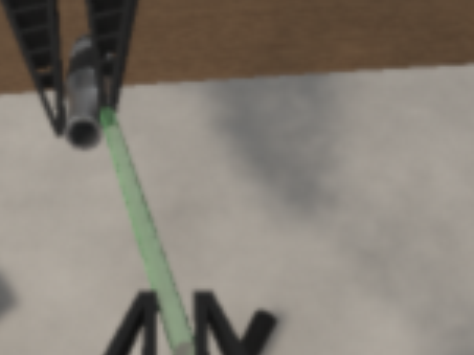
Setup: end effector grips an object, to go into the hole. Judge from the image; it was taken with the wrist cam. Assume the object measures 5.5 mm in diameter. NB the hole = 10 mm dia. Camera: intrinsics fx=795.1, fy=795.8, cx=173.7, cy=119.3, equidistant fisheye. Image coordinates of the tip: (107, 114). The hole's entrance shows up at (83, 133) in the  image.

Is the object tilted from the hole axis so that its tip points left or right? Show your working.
Tip at (107, 114)
50 mm back along its center line: (127, 175)
If it were straight, that would be at (106, 171)
The difference has a component of 20.4 px right
At about 3.43 px/mm, that's 20.4 / 3.43 = 5.9 mm
Its rear end leans asin(5.9 / 50) = 7° that way, so its tip points left
Answer: Left

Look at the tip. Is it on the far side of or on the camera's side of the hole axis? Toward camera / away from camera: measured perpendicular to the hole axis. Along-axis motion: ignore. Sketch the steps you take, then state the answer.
Tip at (107, 114), hole at (83, 133)
Gap along the axis ≈ 1.5 mm
Pushed straight in, it lands at (107, 113)
Its miss has a component of 21.7 px towards the camera
Scale that way ≈ 2.67 px/mm
Offset = 21.7 / 2.67 = 8.1 mm
Answer: Camera's side

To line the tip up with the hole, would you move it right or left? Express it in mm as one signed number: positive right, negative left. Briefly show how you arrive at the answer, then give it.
Tip at (107, 114), hole at (83, 133)
Gap along the axis ≈ 1.5 mm
Pushed straight in, it lands at (107, 113)
Its miss has a component of 23.0 px right
Scale that way ≈ 2.83 px/mm
Offset = 23.0 / 2.83 = 8.1 mm
Answer: -8.1

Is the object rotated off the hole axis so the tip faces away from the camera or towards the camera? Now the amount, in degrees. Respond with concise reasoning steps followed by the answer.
Tip at (107, 114)
50 mm back along its center line: (127, 175)
If it were straight, that would be at (106, 171)
The difference has a component of 3.7 px away from the camera
At about 3.15 px/mm, that's 3.7 / 3.15 = 1.2 mm
Its rear end leans asin(1.2 / 50) = 1° that way, so its tip points towards the camera
Answer: Towards, 1°

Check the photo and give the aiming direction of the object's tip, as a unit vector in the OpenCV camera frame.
[-0.19, -0.36, 0.91]

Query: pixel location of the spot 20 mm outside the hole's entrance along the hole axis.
(81, 154)
